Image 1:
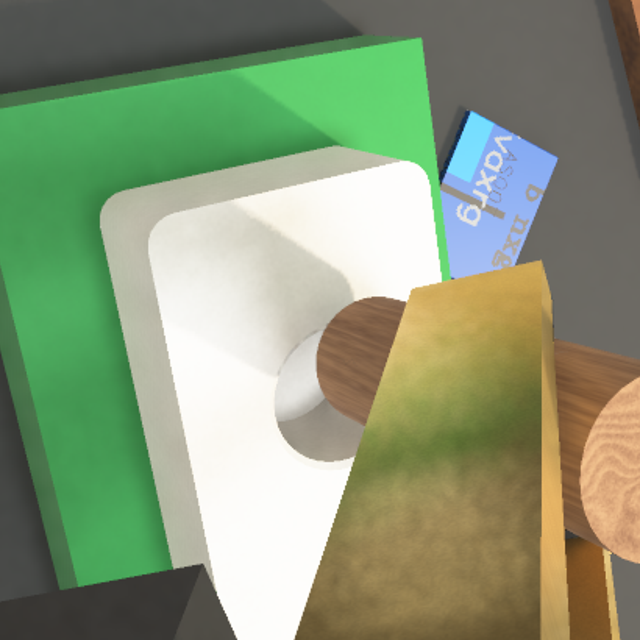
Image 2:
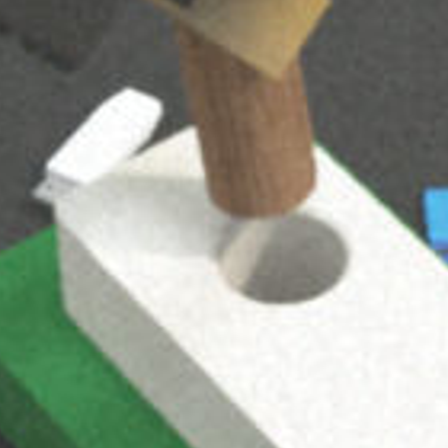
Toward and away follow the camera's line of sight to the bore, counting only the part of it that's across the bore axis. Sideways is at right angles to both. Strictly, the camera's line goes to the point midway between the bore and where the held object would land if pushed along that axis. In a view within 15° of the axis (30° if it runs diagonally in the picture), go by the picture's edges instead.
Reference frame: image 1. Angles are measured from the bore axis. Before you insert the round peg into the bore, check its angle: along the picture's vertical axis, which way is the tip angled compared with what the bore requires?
Down
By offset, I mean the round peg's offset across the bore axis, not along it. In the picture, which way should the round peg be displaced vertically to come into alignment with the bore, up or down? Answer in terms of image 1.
Down
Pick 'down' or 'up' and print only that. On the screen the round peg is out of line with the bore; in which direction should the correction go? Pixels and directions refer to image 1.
down
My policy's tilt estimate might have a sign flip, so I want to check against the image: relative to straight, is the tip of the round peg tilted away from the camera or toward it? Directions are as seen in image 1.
The tip is tilted away from the camera.
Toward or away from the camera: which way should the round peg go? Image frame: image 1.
Away from the camera
